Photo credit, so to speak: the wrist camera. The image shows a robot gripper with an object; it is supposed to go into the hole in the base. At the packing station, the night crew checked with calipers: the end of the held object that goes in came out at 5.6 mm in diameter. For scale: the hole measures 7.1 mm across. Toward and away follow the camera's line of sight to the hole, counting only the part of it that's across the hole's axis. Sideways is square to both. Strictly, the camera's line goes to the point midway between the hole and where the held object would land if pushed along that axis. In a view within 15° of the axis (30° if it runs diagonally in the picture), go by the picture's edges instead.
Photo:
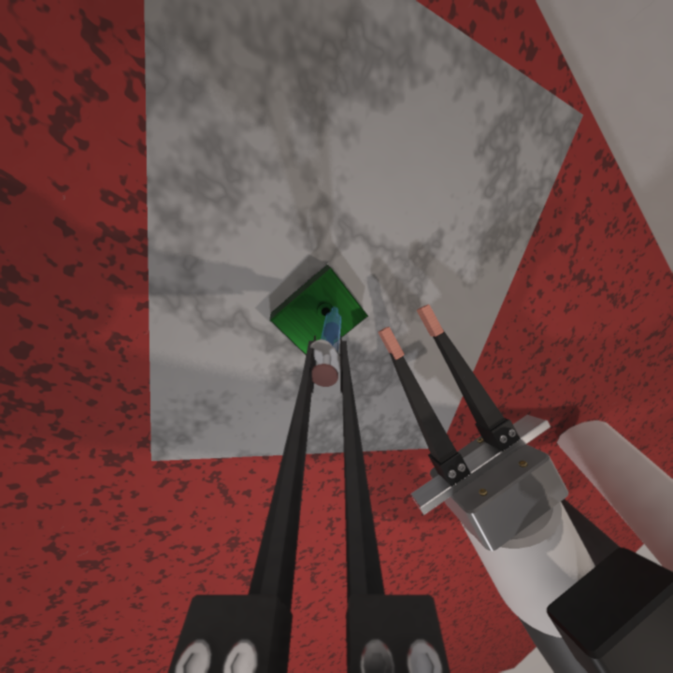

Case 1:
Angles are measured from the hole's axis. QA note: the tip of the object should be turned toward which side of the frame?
Left

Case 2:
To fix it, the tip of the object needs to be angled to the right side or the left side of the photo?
It needs to be angled to the left side.

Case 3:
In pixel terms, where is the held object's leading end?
[334, 309]

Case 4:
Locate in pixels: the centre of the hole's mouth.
[325, 311]

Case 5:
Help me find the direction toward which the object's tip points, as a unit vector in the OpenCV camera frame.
[0.06, -0.51, 0.86]

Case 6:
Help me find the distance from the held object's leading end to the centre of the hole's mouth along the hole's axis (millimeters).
2

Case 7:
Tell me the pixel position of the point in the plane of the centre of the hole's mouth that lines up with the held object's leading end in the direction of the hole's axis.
[334, 308]

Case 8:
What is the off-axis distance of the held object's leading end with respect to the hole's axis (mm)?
7
